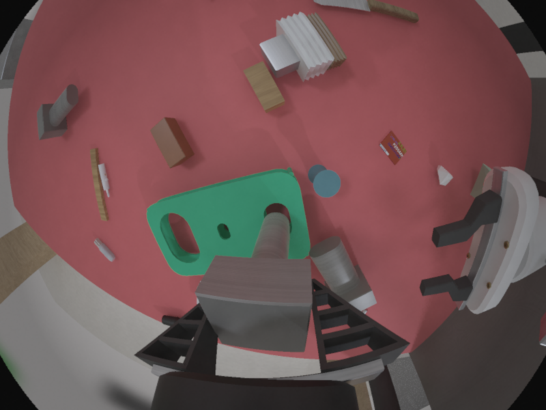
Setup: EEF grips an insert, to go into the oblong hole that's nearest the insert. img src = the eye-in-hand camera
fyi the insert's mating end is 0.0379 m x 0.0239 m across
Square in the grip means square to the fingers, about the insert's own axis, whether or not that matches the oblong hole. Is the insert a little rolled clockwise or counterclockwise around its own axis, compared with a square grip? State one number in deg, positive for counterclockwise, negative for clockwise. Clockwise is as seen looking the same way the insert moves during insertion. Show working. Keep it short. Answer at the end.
Across its tip, its midline runs from (263, 230) to (289, 231)
Square in the fingers, that would run from (264, 232) to (289, 229)
So it's rolled about 10° clockwise
Answer: -10
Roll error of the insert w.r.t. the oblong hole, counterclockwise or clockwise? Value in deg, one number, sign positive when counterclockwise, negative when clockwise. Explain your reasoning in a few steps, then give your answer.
Across its tip, its midline runs from (263, 230) to (289, 231)
Matched to the oblong hole, that would run from (264, 232) to (289, 229)
So it's rolled about 10° clockwise
Answer: -10
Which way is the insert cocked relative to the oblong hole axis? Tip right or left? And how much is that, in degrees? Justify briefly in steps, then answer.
Tip at (276, 230)
50 mm back along its center line: (269, 267)
If it were straight, that would be at (275, 263)
The difference has a component of 6.0 px left
At about 1.43 px/mm, that's 6.0 / 1.43 = 4.2 mm
Its rear end leans asin(4.2 / 50) = 5° that way, so its tip points right
Answer: right, 5°
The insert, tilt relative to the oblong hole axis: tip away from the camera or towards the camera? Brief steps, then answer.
Tip at (276, 230)
50 mm back along its center line: (269, 267)
If it were straight, that would be at (275, 263)
The difference has a component of 4.2 px away from the camera
At about 1.11 px/mm, that's 4.2 / 1.11 = 3.8 mm
Its rear end leans asin(3.8 / 50) = 4° that way, so its tip points towards the camera
Answer: towards
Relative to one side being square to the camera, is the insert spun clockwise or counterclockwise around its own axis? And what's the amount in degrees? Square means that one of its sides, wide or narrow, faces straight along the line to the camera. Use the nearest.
counterclockwise, 12°
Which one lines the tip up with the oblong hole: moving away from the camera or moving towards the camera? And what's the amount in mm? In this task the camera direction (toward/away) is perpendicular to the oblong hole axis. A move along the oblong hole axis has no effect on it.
towards, 5.3 mm
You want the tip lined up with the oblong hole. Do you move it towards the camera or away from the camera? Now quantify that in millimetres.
towards, 5.3 mm
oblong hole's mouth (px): (278, 221)
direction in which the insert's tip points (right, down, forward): [0.12, -0.41, 0.91]
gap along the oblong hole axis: 9.1 mm
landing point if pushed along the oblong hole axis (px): (276, 226)
